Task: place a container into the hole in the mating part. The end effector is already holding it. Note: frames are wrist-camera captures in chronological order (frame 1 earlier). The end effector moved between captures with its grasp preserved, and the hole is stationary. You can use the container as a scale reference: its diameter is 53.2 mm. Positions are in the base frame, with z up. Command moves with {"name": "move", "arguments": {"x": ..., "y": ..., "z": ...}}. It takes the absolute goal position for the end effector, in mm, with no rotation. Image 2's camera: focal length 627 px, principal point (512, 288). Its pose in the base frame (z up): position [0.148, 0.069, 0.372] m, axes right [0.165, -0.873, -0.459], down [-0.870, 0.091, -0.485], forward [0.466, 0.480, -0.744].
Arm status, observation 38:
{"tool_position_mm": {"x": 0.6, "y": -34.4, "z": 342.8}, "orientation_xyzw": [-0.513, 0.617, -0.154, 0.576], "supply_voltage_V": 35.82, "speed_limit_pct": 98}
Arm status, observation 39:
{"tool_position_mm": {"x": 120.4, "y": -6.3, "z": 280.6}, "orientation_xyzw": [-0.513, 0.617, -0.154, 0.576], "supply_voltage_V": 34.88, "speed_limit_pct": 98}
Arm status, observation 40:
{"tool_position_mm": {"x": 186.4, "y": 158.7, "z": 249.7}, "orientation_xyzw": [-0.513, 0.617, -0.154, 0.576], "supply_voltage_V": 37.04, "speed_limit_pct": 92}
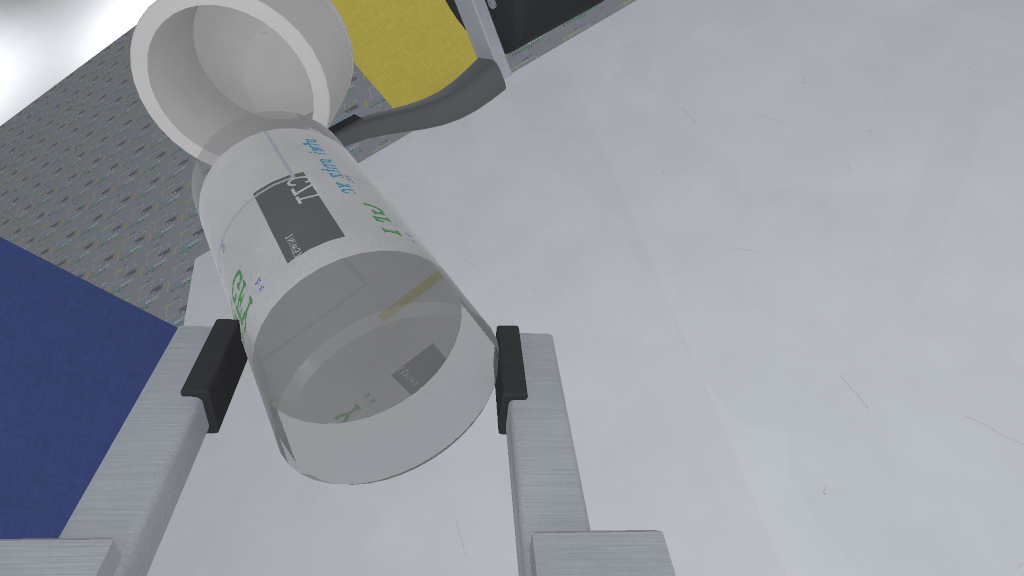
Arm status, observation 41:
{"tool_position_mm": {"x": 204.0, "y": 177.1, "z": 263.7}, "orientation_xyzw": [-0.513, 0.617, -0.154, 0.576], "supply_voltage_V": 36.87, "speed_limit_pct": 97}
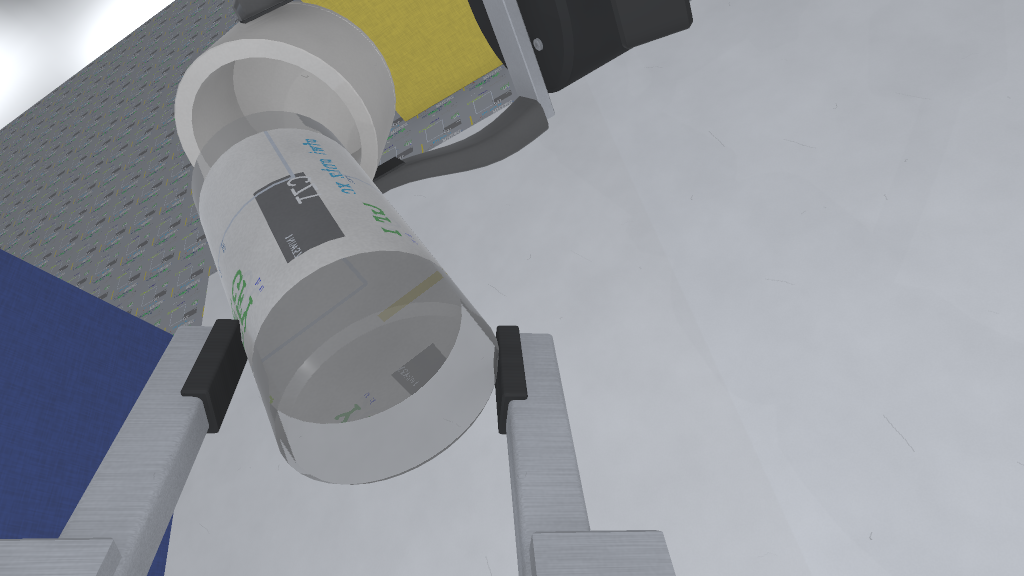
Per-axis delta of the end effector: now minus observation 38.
{"x": 203.4, "y": 211.5, "z": -79.1}
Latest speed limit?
97%
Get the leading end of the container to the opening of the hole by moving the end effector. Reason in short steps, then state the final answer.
Now at {"x": 204.0, "y": 177.1, "z": 263.7}
Move by {"x": 17.8, "y": 4.0, "z": 3.1}
x: 204.0 + 17.8 = 221.8
y: 177.1 + 4.0 = 181.1
z: 263.7 + 3.1 = 266.8
Final answer: {"name": "move", "arguments": {"x": 221.8, "y": 181.1, "z": 266.8}}
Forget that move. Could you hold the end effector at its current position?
{"name": "move", "arguments": {"x": 204.0, "y": 177.1, "z": 263.7}}
